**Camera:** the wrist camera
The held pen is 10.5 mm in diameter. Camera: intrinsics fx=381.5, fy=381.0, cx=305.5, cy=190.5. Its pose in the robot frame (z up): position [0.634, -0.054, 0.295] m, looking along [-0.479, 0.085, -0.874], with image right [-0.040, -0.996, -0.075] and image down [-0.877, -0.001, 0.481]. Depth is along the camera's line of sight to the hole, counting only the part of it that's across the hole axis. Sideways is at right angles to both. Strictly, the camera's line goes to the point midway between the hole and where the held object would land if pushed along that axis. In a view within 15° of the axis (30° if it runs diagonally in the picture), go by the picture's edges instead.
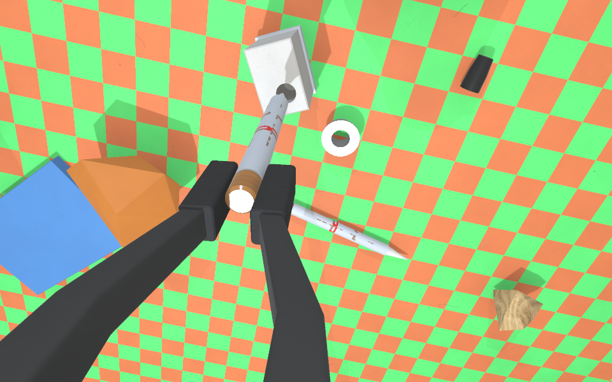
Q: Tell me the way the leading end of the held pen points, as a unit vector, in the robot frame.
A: [0.00, 0.03, -1.00]

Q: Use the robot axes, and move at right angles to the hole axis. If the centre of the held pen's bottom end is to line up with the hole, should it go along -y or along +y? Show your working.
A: Move right ≈ 1.8 mm, along [-0.49, -0.87, 0.00]
Move farther from the camera ≈ 0.4 mm, along [-0.87, 0.49, 0.00]
y: 1.8 × -0.87 + 0.4 × 0.49 = -1.4 mm
So: -y

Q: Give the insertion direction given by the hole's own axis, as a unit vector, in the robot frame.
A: [0.00, 0.00, -1.00]

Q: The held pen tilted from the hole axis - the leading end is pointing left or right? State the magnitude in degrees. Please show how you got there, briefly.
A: Leading end at (282, 93)
50 mm back along its center line: (272, 118)
If it were straight, that would be at (270, 119)
The difference has a component of 2.4 px right
At about 2.01 px/mm, that's 2.4 / 2.01 = 1.2 mm
Its rear end leans asin(1.2 / 50) = 1° that way, so its leading end points left
So: 1 deg left

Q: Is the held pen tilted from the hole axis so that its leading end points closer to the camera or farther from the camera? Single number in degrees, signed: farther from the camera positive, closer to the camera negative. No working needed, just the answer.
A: 1

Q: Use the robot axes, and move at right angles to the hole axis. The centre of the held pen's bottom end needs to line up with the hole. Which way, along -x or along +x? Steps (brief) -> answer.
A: Move right ≈ 1.8 mm, along [-0.49, -0.87, 0.00]
Move farther from the camera ≈ 0.4 mm, along [-0.87, 0.49, 0.00]
x: 1.8 × -0.49 + 0.4 × -0.87 = -1.2 mm
So: -x

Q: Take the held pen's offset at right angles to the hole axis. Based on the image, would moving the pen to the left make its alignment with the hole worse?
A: Yes

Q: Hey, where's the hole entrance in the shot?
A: (286, 93)

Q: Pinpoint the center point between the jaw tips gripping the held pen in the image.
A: (253, 177)

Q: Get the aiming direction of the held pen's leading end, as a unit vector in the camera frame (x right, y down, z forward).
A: [0.05, -0.48, 0.88]

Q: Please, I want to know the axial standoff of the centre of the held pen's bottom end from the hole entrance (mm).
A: 5.0

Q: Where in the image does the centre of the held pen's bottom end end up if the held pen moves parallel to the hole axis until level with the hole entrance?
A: (283, 91)

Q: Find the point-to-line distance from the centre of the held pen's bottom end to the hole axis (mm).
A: 1.8
